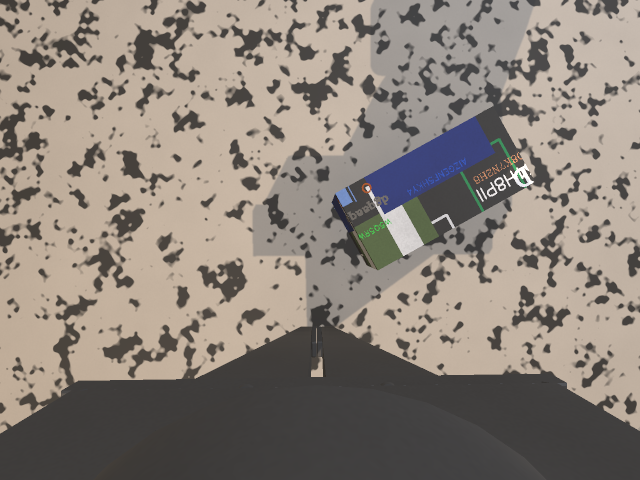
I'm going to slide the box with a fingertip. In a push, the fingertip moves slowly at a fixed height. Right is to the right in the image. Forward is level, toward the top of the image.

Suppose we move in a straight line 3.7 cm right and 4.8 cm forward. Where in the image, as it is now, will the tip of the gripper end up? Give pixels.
(387, 239)

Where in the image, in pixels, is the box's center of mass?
(423, 193)

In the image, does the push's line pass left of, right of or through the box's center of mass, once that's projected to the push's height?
Through it

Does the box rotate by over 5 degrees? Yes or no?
No

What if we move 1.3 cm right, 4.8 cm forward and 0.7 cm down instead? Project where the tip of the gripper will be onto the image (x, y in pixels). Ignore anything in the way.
(341, 238)

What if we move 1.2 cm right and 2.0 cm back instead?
(340, 371)
